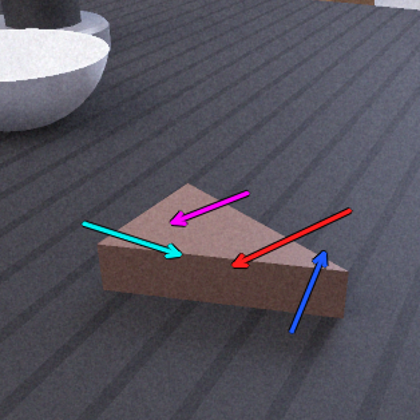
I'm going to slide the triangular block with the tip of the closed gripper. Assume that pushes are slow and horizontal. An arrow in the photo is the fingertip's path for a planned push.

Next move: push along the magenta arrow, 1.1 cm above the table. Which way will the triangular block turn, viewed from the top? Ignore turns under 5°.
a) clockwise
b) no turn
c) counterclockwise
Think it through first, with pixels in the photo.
The push goes from (247, 193) to (172, 222).
In the photo, it goes mostly left.
The center of mass is at (207, 252). Projected to the push's height, it's at (207, 245).
The push's line passes above the center of mass.
Pushing left, above the center of mass, turns it counterclockwise.
Answer: c
